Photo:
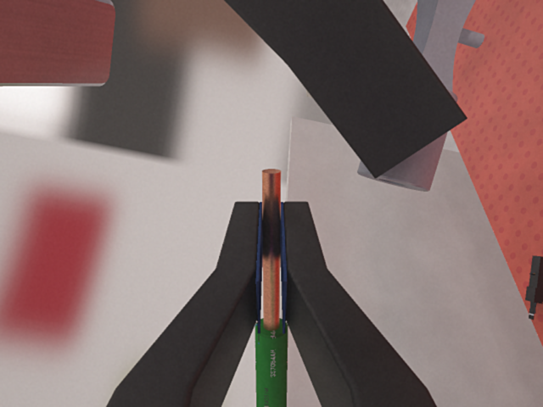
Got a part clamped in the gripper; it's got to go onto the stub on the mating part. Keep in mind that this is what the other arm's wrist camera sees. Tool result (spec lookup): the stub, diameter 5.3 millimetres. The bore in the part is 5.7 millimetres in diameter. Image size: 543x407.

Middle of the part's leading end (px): x=391, y=182
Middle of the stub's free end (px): x=271, y=171
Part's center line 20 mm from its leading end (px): x=418, y=92
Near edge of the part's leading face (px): x=402, y=182
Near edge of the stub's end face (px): x=270, y=173
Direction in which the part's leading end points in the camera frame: [-0.26, 0.96, 0.07]
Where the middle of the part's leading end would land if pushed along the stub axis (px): x=390, y=195

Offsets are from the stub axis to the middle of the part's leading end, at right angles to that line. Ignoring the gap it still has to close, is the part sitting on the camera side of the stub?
Yes

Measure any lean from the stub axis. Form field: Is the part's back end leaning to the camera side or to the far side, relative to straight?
The back end leans 17° to the far side.

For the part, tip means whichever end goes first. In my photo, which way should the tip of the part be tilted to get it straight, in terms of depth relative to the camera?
Away from the camera
